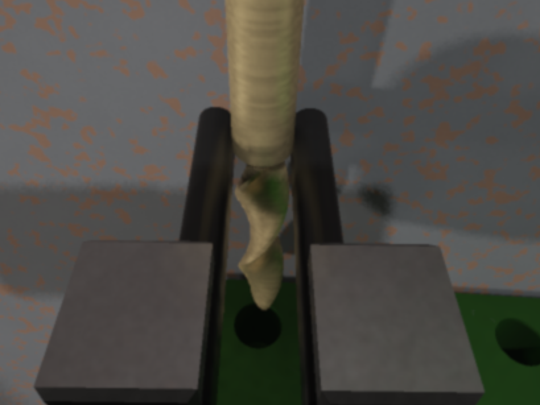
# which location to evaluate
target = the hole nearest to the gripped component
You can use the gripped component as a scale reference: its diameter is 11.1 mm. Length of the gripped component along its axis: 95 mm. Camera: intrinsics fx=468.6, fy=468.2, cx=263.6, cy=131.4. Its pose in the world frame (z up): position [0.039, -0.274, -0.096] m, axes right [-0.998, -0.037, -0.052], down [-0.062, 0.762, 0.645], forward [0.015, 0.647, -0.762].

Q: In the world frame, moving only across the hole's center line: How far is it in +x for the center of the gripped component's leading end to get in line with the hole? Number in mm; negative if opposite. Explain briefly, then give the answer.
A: Move right ≈ -0.3 mm, along [-1.00, -0.01, -0.02]
Move away from the camera ≈ -3.2 mm, along [0.02, 0.00, -1.00]
x: -0.3 × -1.0 + -3.2 × 0.02 = 0.2 mm
=> 0.2
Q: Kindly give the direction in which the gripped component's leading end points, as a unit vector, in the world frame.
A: [-0.02, 1.00, -0.05]
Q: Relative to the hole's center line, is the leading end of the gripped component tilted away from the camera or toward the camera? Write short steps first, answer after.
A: If it were straight, the gripped component would be seen about 31° from end-on
It's seen about 28° from end-on
Its back end leans 31 - 28 = 3° toward the camera, so its leading end points away from the camera
=> Away
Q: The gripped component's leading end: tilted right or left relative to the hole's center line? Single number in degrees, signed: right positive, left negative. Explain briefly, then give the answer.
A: Leading end at (260, 289)
50 mm back along its center line: (262, 156)
If it were straight, that would be at (266, 147)
The difference has a component of 3.8 px left
At about 5.31 px/mm, that's 3.8 / 5.31 = 0.7 mm
Its back end leans asin(0.7 / 50) = 1° that way, so its leading end points right
=> 1
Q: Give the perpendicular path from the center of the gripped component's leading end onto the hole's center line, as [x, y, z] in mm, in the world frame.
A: [0.3, 0.0, 3.2]
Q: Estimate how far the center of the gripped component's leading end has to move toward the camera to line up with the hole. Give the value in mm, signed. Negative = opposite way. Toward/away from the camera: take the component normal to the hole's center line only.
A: 3.2
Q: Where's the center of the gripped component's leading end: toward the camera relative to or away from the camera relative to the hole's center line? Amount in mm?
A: Away, 3.2 mm
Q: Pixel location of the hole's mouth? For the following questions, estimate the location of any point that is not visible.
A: (258, 324)
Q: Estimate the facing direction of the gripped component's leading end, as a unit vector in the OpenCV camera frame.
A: [-0.01, 0.73, 0.69]
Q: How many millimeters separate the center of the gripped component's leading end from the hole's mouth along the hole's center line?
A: 12.0 mm
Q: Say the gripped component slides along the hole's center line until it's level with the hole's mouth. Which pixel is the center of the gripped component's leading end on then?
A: (259, 313)
